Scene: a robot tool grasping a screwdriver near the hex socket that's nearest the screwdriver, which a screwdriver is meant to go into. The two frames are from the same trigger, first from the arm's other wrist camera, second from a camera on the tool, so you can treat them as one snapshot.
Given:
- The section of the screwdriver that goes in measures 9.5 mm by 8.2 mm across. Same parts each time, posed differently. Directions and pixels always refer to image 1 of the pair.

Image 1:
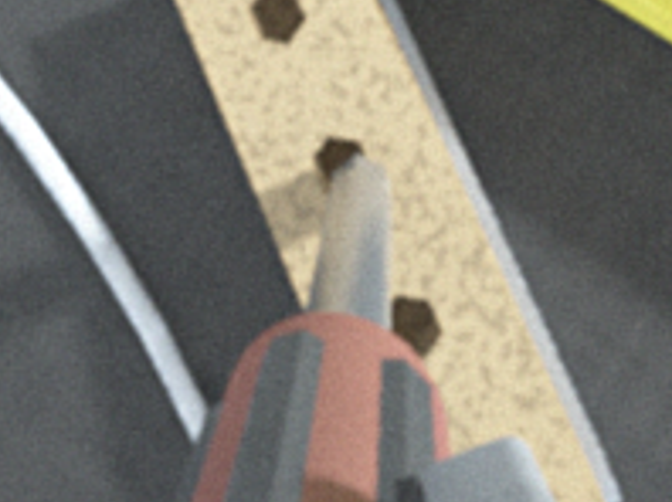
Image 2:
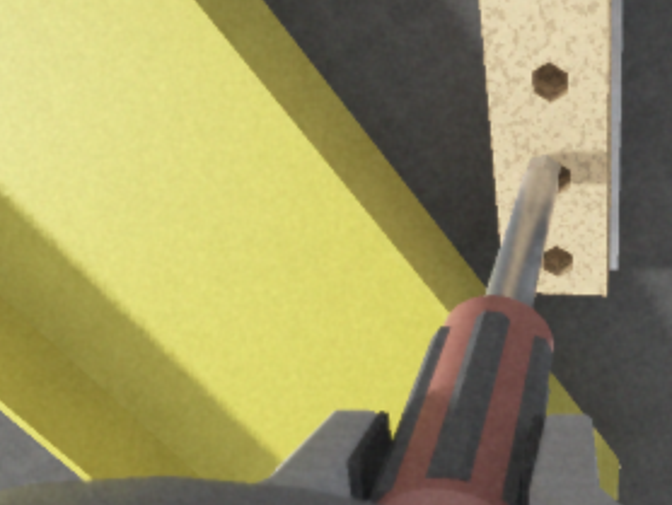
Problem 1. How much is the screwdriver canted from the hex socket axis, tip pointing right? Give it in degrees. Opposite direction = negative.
1
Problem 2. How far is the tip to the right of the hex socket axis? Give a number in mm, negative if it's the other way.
3
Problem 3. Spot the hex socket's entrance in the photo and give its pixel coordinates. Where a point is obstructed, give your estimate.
(341,166)

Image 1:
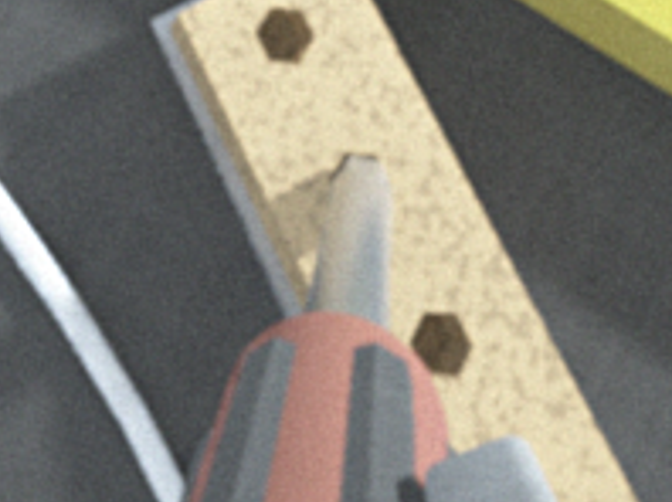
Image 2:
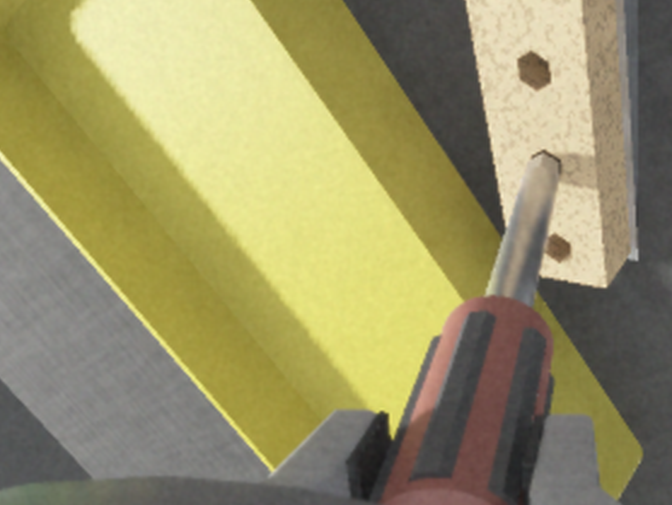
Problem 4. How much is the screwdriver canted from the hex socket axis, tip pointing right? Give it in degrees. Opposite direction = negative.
16
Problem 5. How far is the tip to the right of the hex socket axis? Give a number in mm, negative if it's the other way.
0
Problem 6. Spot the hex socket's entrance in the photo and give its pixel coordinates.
(359,183)

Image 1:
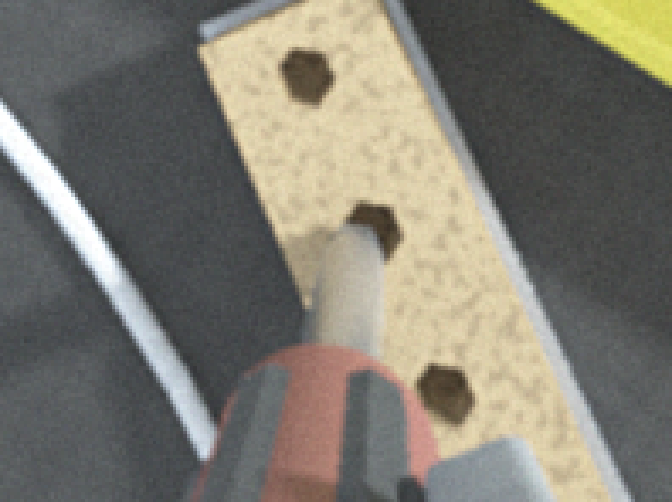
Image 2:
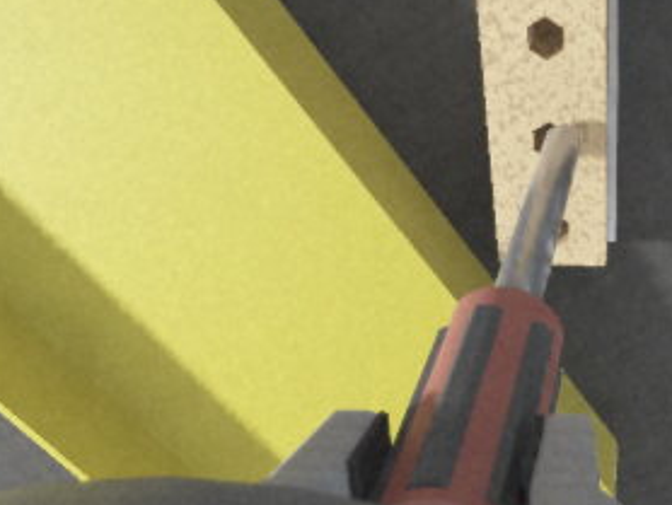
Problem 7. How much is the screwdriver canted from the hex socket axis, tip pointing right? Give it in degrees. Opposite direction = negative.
0
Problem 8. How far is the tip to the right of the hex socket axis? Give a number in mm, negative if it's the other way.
-3
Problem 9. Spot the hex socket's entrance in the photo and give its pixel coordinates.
(372,232)

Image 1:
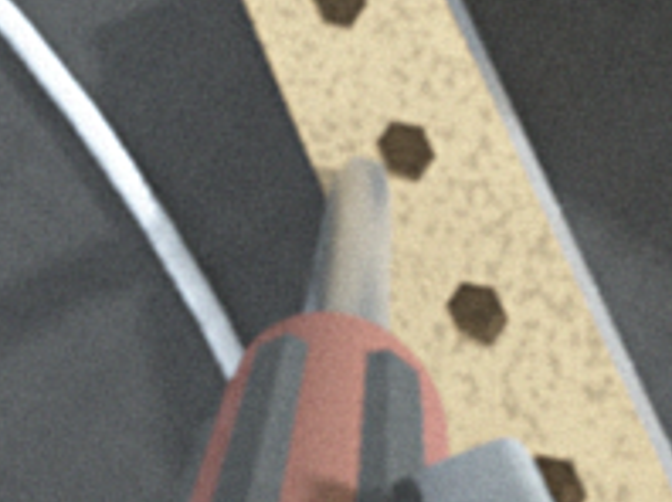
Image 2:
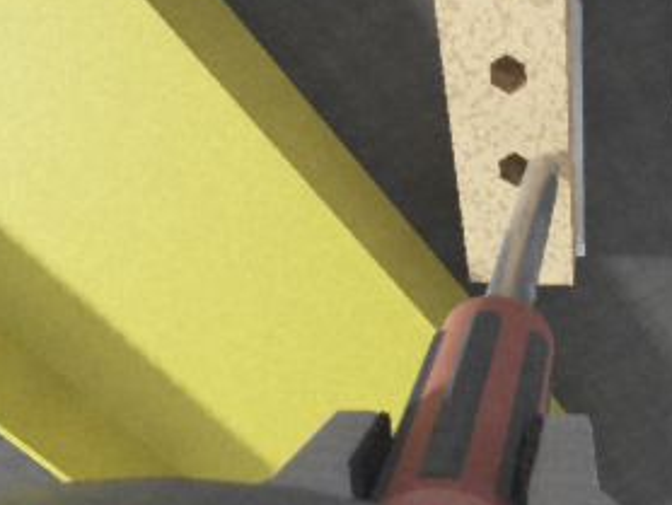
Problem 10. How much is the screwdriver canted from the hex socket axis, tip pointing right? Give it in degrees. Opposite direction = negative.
-2
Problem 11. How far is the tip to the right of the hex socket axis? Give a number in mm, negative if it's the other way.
-7
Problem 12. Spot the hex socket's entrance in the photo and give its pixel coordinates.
(404,151)

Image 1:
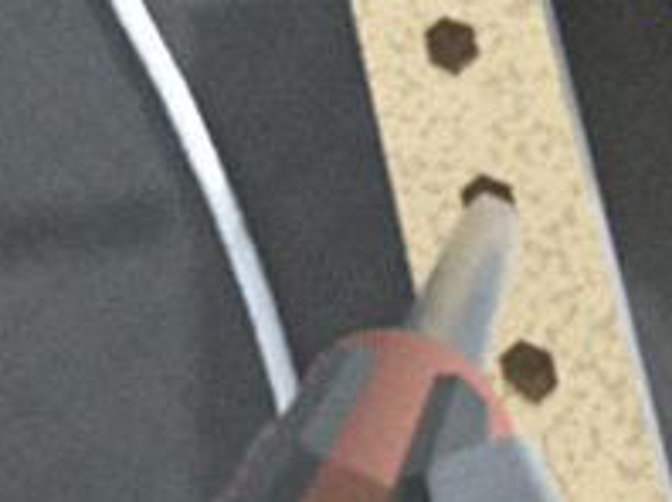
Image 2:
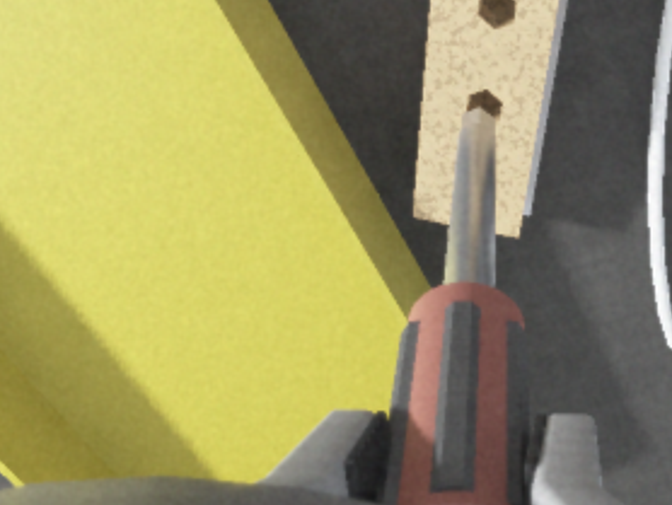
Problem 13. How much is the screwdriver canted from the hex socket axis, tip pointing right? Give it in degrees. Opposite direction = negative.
6
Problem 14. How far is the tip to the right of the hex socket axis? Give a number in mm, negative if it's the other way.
0
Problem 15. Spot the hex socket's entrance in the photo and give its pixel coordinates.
(487,205)
